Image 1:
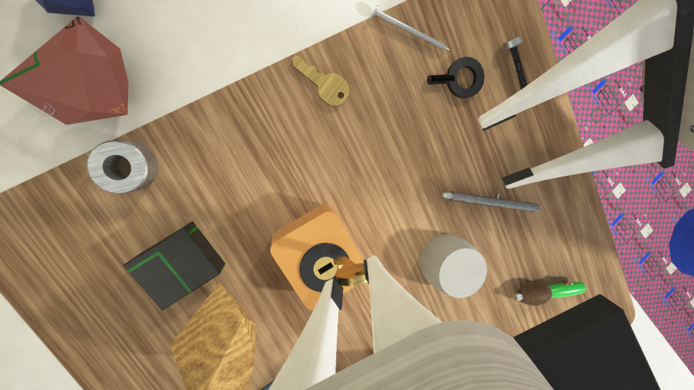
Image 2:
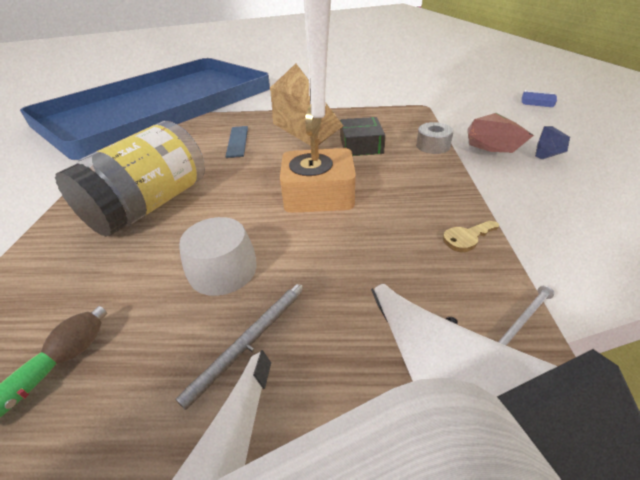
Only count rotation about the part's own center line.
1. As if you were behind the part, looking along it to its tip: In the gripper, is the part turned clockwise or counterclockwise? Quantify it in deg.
Clockwise, 22.9°
